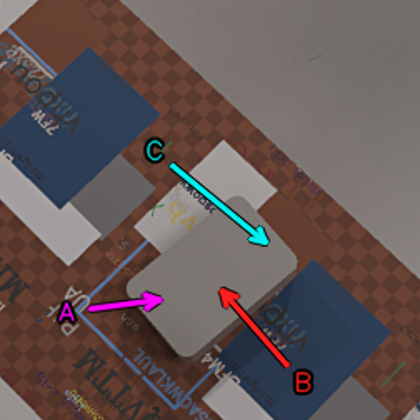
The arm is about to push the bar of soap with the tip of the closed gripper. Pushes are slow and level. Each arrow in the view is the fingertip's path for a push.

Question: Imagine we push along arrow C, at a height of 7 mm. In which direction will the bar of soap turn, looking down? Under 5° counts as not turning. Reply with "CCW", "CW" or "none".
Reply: CW
